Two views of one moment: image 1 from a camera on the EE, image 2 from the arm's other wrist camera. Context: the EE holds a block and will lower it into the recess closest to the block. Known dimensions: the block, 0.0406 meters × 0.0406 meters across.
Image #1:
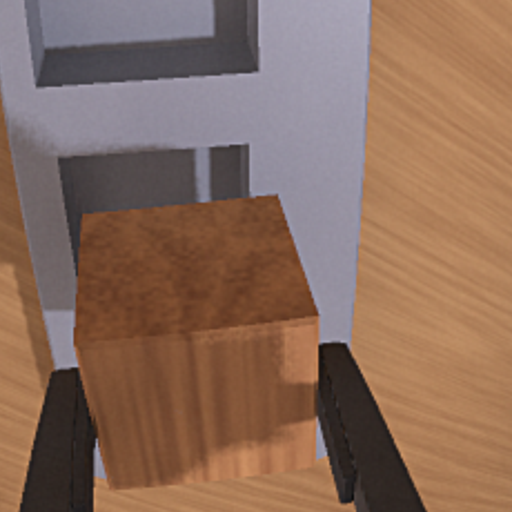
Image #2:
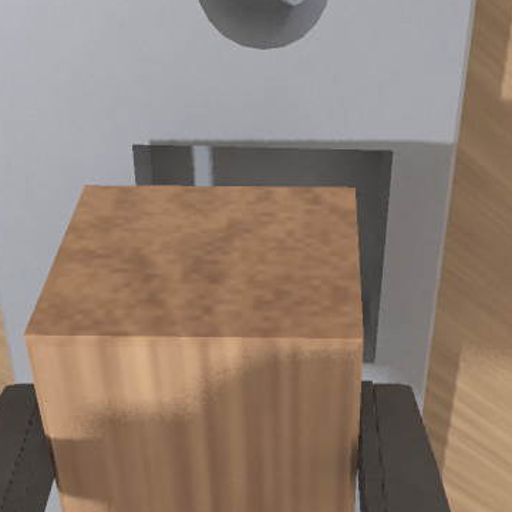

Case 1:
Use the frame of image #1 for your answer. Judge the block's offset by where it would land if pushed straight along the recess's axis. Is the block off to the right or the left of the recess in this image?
The right

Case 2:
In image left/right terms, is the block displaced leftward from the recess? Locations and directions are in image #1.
No

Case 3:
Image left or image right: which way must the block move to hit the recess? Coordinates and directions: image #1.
Image left

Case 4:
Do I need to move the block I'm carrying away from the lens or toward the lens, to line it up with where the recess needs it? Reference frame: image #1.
I need to move it toward the lens.
